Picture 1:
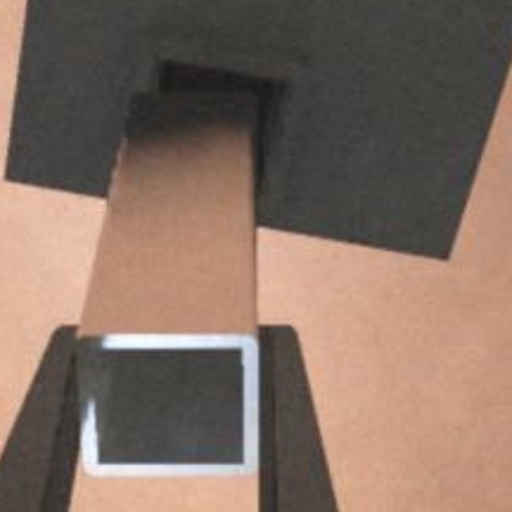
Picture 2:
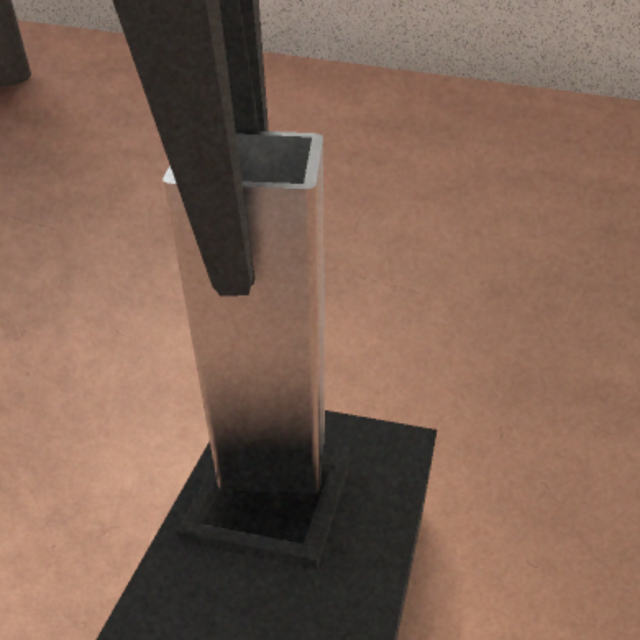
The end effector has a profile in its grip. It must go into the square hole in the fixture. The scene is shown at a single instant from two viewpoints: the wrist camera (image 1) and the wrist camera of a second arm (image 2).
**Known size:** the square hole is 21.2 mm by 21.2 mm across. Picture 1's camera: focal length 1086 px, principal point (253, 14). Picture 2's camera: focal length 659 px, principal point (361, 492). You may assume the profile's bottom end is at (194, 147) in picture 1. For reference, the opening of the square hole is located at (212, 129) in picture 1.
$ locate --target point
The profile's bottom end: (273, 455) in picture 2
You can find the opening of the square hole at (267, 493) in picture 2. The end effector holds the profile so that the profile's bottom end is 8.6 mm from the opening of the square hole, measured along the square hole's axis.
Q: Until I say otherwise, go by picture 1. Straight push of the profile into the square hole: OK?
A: No. Turn the profile 11 degrees clockwise, as seen from its back end. Move the profile 3 mm to the right and 1 mm away from the viewer. Then guide it straight in.
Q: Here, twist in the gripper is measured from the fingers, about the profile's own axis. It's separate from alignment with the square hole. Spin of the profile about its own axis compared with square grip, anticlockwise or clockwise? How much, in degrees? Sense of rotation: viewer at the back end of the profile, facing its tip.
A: 0 degrees
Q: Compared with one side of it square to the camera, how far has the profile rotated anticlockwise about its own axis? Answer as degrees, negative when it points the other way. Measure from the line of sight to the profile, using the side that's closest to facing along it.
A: 6
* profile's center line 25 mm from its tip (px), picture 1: (185, 236)
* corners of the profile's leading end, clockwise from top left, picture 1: (129, 91), (256, 91), (256, 200), (135, 200)
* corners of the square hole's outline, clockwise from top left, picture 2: (237, 451), (328, 468), (302, 540), (201, 520)
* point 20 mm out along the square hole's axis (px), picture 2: (262, 420)
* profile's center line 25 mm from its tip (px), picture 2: (265, 354)
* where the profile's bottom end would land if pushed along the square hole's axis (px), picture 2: (275, 485)
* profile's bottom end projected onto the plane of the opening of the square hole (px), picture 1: (198, 122)
